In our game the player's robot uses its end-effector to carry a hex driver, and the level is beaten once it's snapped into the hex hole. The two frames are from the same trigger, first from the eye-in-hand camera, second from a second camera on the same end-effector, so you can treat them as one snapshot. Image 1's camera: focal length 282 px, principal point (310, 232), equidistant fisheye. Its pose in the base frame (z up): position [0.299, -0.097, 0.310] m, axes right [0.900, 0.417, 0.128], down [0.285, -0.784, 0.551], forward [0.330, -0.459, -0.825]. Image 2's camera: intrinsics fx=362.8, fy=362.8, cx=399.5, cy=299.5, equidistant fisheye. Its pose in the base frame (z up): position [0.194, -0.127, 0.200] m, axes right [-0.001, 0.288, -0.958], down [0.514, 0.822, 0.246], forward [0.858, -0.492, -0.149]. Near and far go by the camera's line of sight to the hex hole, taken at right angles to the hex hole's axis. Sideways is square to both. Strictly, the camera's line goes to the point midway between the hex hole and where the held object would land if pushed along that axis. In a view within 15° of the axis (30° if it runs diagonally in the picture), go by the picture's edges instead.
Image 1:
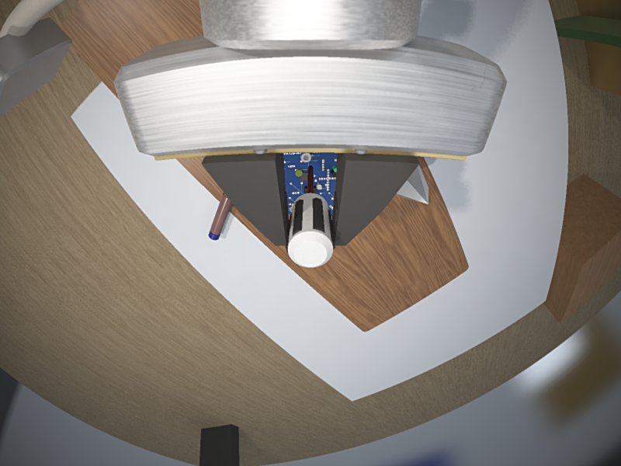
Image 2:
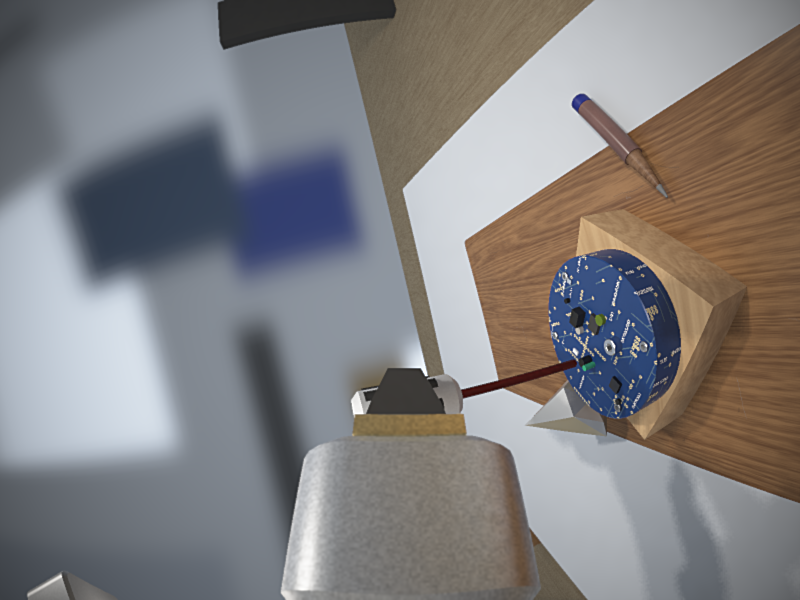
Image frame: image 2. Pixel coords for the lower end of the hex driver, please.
(575, 362)
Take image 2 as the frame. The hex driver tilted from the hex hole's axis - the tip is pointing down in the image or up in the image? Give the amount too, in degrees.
Down, 4 degrees
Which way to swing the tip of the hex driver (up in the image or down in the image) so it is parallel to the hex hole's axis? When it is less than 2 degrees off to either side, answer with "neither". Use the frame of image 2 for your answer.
Up
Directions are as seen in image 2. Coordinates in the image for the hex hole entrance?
(609, 347)
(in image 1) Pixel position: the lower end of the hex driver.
(310, 167)
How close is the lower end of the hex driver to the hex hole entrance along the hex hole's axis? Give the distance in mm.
25 mm
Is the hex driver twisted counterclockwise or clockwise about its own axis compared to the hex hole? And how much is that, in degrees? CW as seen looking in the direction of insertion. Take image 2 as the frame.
Unclear from this view: probably between 29 degrees clockwise and 20 degrees counterclockwise. A closer look or another angle would help.
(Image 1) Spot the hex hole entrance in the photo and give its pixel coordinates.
(306, 157)
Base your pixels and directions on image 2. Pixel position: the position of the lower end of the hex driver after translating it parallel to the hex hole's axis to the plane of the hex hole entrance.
(608, 348)
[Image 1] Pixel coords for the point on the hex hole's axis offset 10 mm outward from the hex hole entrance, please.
(307, 161)
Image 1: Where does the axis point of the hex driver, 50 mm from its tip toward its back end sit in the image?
(310, 193)
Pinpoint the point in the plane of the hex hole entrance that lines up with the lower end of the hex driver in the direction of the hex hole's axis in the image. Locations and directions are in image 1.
(306, 157)
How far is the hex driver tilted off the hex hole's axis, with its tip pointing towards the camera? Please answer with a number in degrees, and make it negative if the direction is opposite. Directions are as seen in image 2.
-6
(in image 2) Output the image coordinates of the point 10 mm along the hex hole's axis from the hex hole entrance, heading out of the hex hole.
(595, 353)
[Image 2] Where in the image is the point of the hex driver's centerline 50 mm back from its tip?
(492, 386)
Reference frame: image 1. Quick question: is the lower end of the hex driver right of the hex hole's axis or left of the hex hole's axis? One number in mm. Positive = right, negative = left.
1
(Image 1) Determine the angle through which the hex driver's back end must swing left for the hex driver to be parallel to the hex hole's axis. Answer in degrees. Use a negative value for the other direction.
-7
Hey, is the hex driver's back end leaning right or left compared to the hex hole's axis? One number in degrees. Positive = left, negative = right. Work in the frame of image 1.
7
